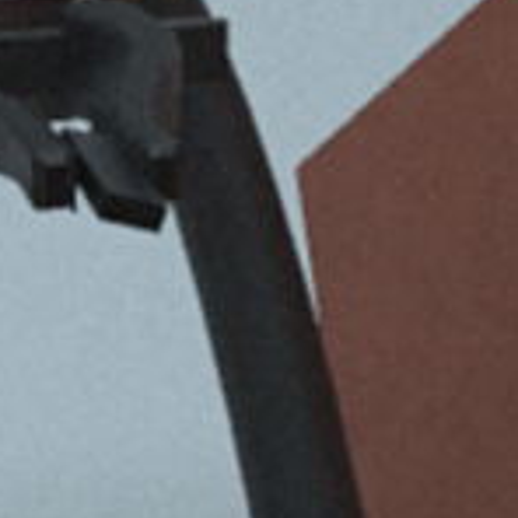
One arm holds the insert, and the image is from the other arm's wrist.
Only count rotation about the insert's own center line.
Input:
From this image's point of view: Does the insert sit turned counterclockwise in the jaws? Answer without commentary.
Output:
No

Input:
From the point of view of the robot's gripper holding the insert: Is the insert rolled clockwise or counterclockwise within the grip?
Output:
Counterclockwise

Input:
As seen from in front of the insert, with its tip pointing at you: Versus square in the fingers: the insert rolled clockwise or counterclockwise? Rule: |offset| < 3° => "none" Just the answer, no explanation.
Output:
Clockwise

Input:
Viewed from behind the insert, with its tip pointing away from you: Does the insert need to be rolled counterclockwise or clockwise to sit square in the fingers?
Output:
Clockwise
